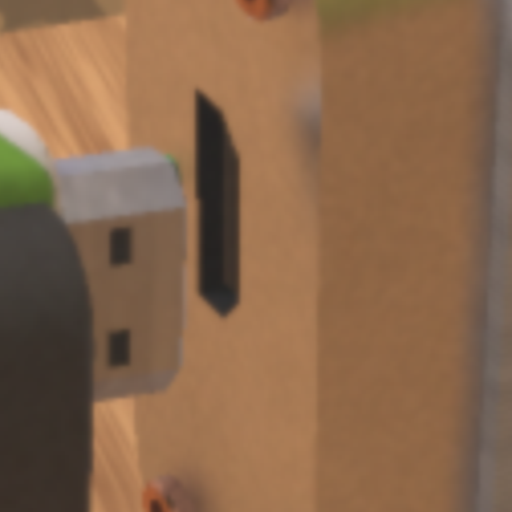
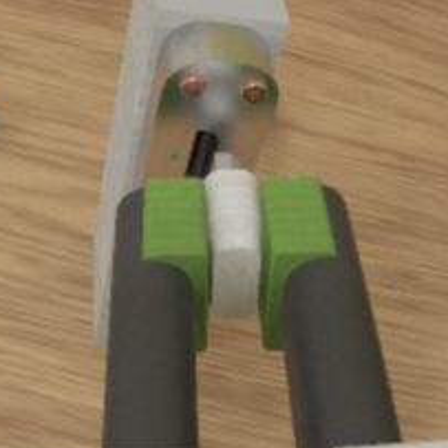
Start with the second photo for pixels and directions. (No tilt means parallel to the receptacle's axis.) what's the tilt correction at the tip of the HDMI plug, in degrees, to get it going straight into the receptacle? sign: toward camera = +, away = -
+9°
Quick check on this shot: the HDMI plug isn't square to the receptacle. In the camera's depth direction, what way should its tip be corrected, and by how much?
Toward the camera, 9°
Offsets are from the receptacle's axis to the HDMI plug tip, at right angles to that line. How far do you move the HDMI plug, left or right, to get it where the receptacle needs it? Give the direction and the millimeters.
4.1 mm left
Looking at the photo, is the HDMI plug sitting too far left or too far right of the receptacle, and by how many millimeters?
Too far right, 4.1 mm
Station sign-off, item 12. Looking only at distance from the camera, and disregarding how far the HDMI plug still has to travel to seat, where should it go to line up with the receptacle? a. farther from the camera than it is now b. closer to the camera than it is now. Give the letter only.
b
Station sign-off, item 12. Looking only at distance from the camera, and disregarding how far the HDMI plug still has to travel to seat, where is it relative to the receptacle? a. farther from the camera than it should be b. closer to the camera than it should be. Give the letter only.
a
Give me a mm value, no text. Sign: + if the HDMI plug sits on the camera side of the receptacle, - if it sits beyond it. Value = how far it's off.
-1.2
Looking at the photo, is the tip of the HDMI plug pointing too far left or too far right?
It's pointing too far right.
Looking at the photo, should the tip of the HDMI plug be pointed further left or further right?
It should be pointed further left.
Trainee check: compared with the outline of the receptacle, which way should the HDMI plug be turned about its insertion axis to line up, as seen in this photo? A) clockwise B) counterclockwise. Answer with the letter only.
A
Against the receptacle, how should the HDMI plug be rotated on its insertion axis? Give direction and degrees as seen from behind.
Clockwise 11°
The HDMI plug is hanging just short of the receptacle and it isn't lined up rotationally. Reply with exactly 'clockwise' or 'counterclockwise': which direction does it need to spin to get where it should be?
clockwise
